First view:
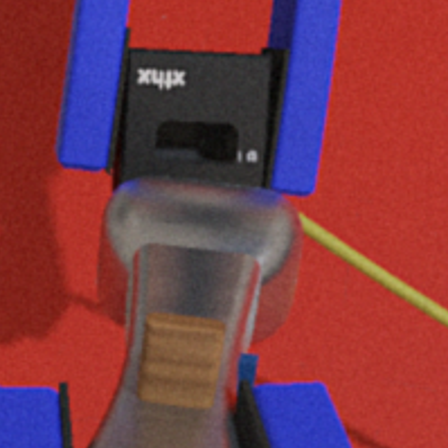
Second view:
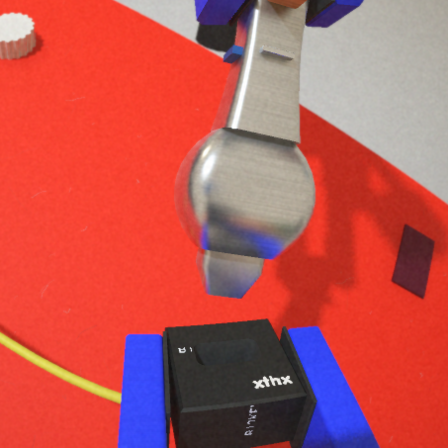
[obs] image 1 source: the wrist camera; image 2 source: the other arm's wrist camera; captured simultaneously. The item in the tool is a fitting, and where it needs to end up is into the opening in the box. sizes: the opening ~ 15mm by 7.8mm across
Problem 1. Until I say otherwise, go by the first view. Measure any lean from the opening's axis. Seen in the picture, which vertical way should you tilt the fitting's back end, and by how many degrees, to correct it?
Up, 16°
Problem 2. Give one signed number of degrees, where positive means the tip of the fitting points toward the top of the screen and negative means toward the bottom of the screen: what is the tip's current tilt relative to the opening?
16
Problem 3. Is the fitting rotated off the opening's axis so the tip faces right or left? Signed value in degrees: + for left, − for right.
-13
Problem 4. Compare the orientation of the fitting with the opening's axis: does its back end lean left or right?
left
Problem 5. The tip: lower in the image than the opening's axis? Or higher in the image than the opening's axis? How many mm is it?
lower, 7 mm
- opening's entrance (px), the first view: (197, 143)
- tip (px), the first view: (208, 192)
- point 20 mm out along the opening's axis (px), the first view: (218, 156)
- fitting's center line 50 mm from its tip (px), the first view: (182, 361)
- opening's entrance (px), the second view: (227, 351)
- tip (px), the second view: (222, 294)
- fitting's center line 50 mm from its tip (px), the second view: (262, 77)
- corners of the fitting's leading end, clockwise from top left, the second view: (203, 289), (237, 294), (243, 299), (207, 294)
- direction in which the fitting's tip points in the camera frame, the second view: [-0.19, 0.98, -0.03]
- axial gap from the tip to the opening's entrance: 11 mm
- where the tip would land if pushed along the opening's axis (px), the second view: (219, 333)
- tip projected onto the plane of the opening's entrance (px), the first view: (197, 182)
